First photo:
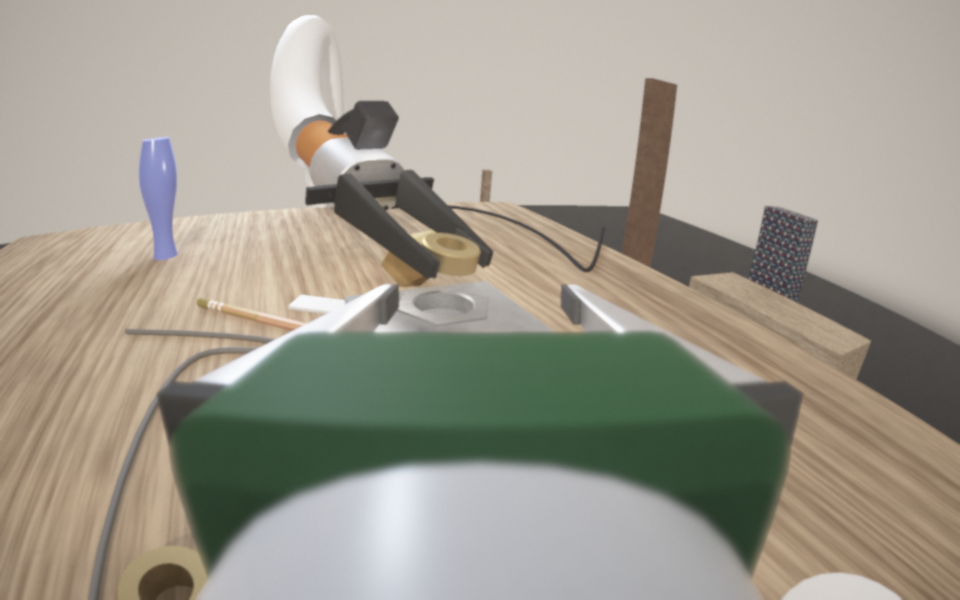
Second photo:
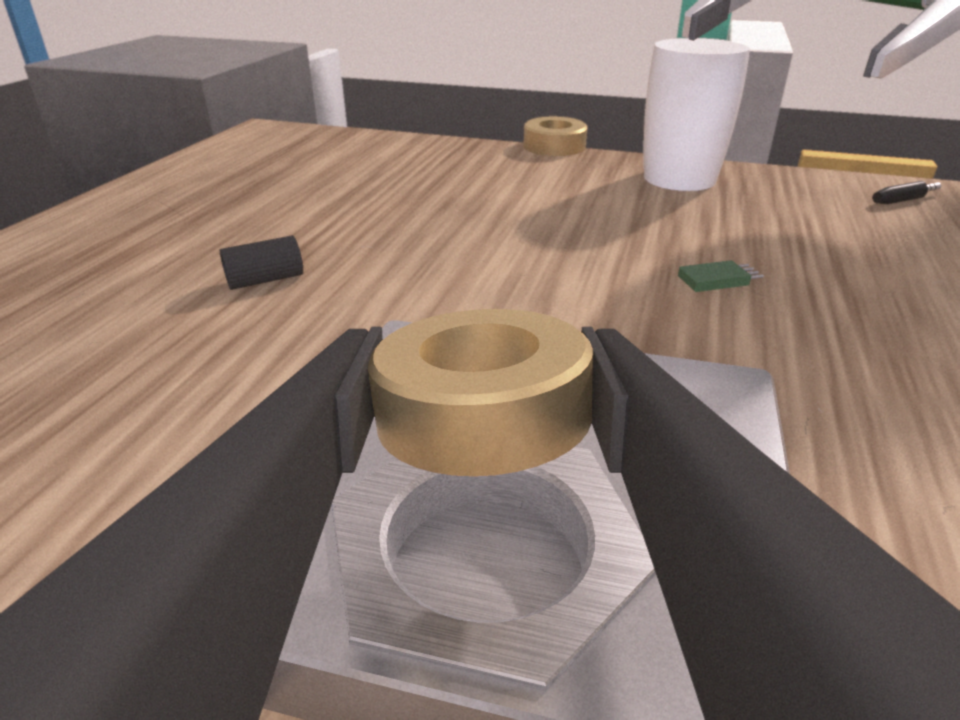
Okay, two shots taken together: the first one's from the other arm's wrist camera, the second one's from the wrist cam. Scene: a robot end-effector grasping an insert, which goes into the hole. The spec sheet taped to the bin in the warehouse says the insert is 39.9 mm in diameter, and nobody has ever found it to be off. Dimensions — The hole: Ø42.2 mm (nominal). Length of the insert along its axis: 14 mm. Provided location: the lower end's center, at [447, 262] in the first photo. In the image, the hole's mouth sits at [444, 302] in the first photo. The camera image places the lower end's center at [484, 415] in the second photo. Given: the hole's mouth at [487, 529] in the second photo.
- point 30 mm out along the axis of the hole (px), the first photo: [446, 261]
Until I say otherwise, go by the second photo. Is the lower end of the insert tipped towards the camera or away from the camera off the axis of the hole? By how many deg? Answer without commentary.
9 degrees towards
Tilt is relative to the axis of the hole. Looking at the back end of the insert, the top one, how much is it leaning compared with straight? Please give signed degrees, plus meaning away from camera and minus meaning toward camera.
+9°
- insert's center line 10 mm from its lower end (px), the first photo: [450, 249]
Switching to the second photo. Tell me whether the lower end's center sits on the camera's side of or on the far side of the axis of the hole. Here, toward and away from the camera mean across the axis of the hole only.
far side
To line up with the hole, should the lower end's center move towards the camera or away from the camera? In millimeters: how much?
1 mm towards
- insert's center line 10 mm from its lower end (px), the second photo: [480, 366]
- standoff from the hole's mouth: 29 mm
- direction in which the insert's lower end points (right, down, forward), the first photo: [-0.23, 0.87, 0.44]
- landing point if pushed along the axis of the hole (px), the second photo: [483, 525]
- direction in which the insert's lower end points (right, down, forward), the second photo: [0.06, 0.91, 0.42]
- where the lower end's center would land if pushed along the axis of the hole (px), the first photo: [445, 302]
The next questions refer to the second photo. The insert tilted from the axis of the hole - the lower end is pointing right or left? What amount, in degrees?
4 degrees right
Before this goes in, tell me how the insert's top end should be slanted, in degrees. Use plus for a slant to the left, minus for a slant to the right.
-4°
